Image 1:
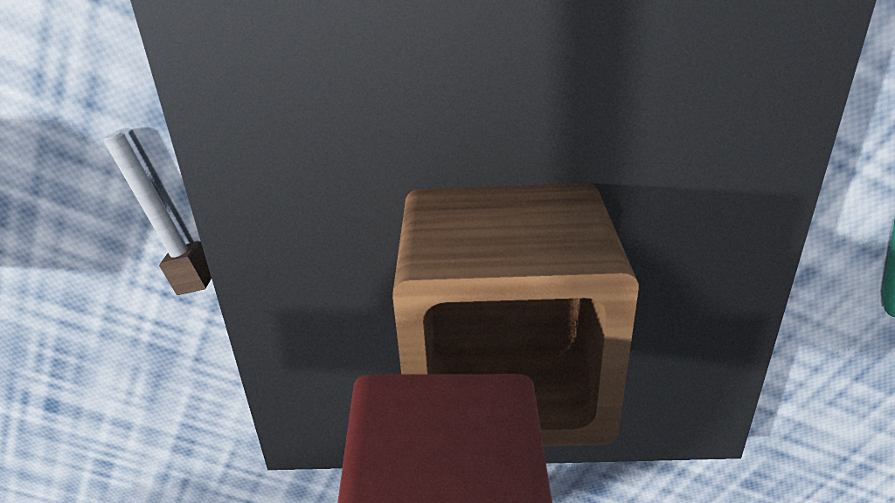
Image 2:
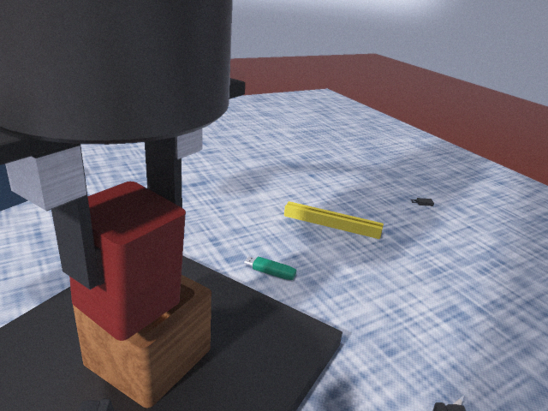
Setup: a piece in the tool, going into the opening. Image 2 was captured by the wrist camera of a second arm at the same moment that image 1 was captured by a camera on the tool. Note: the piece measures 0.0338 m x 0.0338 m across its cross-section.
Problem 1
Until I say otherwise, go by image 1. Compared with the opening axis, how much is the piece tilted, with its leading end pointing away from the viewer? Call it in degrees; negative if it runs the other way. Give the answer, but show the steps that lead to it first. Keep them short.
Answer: If it were straight, the piece would be seen about 48° from end-on
It's seen about 52° from end-on
Its rear end leans 52 - 48 = 4° away from the viewer, so its leading end points toward the viewer
Answer: -4

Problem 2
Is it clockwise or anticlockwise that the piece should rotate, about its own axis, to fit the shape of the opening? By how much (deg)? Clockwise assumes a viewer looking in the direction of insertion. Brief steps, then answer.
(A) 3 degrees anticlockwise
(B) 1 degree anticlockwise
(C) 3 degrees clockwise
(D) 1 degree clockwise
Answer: Across its leading end, its midline runs from [359, 432] to [527, 431]
Matched to the opening, that would run from [359, 435] to [528, 428]
So it's rolled about 3° clockwise
Answer: A

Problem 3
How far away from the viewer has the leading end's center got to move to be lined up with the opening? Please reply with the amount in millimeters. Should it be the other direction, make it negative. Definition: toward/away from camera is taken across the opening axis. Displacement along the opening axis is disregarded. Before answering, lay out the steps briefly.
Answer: Image 1: leading end at [443, 432], opening at [513, 370]
Image 2: leading end at [127, 300], opening at [144, 297]
Let g be the gap along the axis, d the offset away from image 1's camera, and s the offset to the right in image 1
s ≈ -15.0 mm
In image 1 it looks 10.7 mm out along the axis: 0.68 g + 0.73 d + 0.06 s = 10.7
In image 2 it looks -0.6 mm out along the axis: 0.76 g - 0.48 d + 0.44 s = -0.6
Solving: g = 11.3 mm, d = 5.4 mm
Answer: -5.4
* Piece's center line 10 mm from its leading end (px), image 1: [443, 475]
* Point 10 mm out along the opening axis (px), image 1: [518, 405]
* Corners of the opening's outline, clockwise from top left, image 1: [421, 303], [609, 297], [594, 428], [432, 432]
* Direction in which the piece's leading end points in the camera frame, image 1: [-0.01, -0.60, 0.80]
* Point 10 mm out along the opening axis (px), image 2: [143, 280]
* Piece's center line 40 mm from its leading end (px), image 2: [126, 225]
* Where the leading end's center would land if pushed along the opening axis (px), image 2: [129, 320]
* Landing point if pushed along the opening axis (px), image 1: [444, 391]

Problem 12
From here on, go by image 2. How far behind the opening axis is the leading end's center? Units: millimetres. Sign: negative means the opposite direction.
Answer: -14.0

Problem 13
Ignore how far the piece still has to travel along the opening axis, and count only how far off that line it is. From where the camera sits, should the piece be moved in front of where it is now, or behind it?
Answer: behind
